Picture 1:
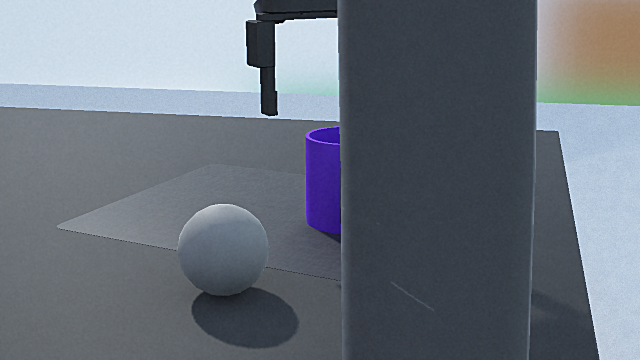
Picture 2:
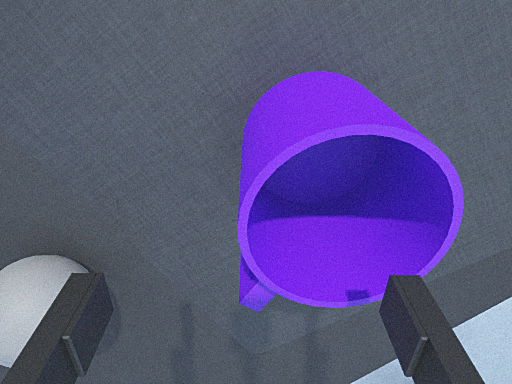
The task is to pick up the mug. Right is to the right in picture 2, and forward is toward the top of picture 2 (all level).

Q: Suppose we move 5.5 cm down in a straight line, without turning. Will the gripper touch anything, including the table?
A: No.
